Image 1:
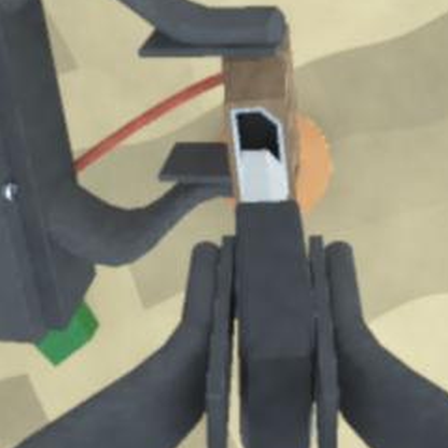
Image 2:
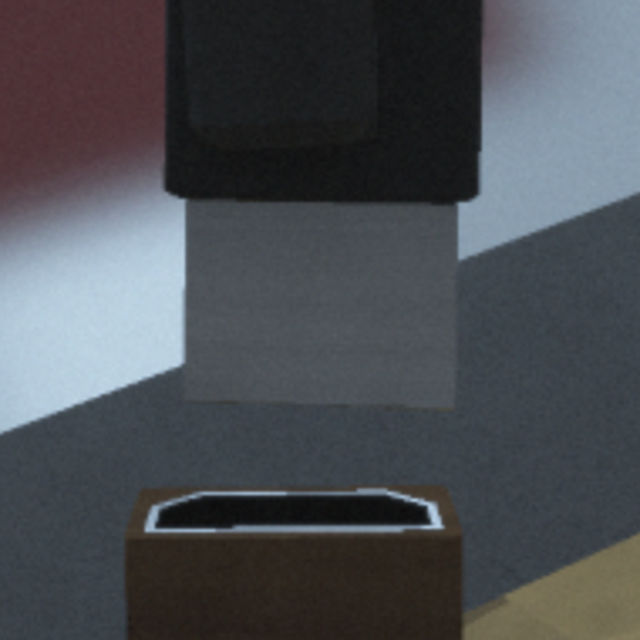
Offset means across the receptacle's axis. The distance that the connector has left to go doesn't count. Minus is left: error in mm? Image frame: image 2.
2.4 mm

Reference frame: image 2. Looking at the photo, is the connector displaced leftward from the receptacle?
No

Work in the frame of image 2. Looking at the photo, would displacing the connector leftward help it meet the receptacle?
Yes

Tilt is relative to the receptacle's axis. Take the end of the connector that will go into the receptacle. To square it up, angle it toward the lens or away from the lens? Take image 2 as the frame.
Away from the lens
